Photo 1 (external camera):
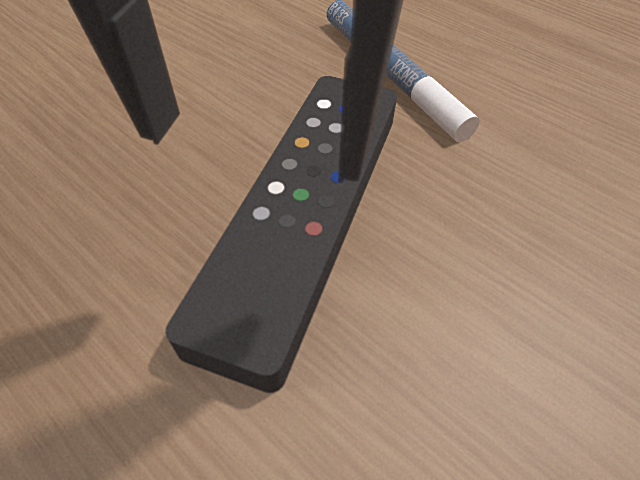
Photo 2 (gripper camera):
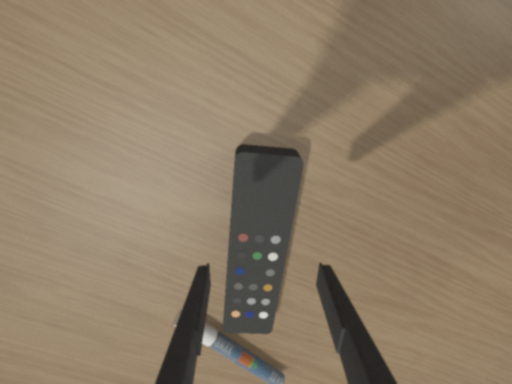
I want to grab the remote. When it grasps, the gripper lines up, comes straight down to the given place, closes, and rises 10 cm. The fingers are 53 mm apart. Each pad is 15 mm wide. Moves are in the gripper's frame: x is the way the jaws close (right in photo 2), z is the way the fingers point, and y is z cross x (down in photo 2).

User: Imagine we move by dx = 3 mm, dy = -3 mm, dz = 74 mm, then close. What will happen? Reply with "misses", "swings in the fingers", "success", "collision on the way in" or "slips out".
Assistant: success

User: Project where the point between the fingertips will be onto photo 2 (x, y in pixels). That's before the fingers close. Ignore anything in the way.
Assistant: (261, 198)

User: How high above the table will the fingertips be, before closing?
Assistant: 7 mm
